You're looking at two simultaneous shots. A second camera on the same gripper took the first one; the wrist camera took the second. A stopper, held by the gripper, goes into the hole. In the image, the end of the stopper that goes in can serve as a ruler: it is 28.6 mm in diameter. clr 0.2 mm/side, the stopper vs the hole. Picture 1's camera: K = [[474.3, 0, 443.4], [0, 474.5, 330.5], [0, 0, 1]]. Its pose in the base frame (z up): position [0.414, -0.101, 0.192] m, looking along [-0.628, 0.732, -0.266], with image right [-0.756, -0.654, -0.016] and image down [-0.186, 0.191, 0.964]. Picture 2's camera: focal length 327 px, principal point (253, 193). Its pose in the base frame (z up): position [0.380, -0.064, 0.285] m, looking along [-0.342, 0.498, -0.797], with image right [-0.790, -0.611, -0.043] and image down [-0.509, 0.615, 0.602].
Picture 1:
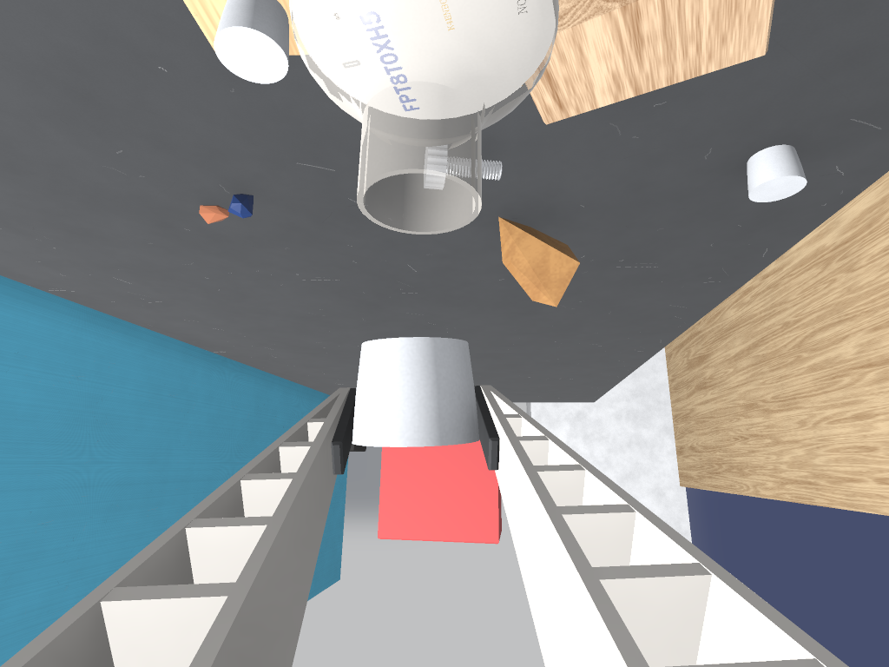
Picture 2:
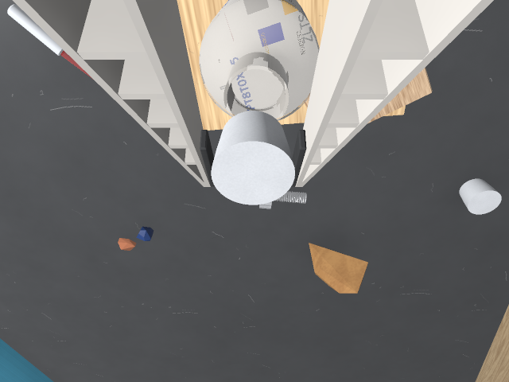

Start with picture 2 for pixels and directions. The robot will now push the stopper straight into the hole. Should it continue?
Not yet. Swing the stopper's back end 3° left and 7° closer to the camera, pivoting on its leading end. Shift the stopper 2.9 mm closer to the camera. Then push it straight in.
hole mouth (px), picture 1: (419, 205)
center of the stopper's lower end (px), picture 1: (415, 344)
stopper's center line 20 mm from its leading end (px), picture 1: (416, 426)
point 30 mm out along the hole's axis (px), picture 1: (415, 316)
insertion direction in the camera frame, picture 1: [0.02, -0.96, 0.27]
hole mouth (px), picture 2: (256, 99)
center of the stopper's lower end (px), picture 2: (253, 138)
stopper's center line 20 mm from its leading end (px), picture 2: (253, 170)
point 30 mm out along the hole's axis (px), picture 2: (253, 125)
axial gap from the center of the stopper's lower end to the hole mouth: 36.3 mm
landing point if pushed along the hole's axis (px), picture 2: (256, 104)
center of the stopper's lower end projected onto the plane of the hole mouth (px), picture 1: (419, 211)

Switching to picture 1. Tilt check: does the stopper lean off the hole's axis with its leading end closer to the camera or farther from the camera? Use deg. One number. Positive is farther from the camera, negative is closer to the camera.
-7

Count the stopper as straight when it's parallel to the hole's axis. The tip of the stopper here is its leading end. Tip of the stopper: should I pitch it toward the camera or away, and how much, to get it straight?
Away, 7°
